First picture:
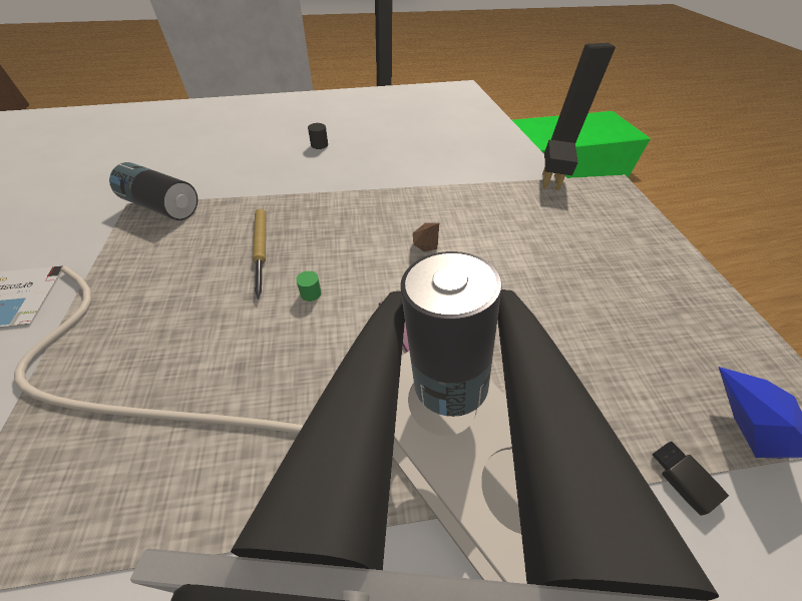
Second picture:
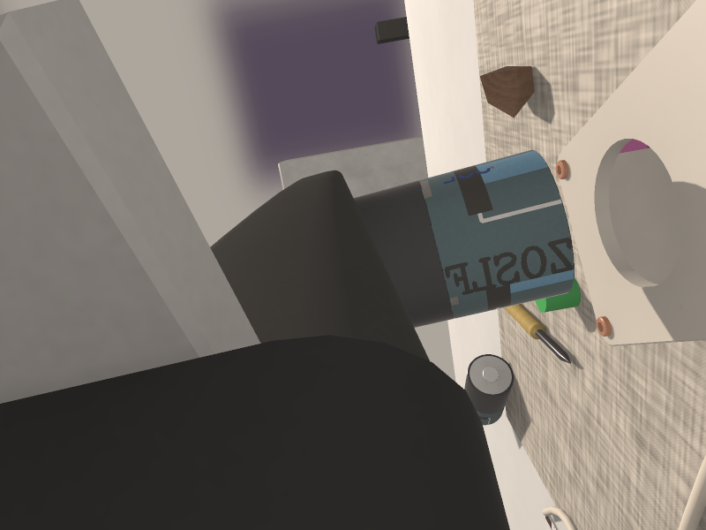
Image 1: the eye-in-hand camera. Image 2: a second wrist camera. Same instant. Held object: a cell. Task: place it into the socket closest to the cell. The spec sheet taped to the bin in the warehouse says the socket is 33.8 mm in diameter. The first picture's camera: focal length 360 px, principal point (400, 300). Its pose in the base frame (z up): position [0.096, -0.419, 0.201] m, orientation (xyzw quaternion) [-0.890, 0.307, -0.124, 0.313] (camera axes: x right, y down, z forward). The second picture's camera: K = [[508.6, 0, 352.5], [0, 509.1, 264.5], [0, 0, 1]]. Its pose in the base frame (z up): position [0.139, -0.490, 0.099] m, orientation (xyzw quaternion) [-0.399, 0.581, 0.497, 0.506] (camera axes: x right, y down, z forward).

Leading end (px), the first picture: (451, 382)
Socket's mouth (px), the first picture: (442, 400)
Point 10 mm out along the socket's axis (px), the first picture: (445, 391)
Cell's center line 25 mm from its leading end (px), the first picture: (450, 348)
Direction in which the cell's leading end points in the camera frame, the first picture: [0.10, 0.71, 0.70]
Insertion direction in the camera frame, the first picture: [-0.03, 0.63, 0.77]
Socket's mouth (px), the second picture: (631, 214)
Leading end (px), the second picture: (548, 221)
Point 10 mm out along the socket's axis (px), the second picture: (587, 221)
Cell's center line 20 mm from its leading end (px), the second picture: (460, 243)
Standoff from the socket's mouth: 18.8 mm
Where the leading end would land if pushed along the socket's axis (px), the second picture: (631, 207)
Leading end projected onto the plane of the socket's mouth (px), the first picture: (445, 400)
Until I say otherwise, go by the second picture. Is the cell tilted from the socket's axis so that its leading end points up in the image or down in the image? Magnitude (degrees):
4° up
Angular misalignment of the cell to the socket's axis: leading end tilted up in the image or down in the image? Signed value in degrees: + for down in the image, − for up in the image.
-4
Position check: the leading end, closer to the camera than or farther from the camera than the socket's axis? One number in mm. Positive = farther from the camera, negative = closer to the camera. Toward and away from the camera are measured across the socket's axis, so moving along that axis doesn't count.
-0.4
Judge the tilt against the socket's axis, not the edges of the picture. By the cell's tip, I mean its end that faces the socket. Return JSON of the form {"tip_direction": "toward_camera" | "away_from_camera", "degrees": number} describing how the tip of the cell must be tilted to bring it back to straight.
{"tip_direction": "away_from_camera", "degrees": 9}
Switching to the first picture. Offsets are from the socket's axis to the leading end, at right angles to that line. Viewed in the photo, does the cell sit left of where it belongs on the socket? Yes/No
No
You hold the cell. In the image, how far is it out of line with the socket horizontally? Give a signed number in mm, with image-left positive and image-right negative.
-1.4 mm
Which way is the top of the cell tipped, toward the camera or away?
away
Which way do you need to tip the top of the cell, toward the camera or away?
toward
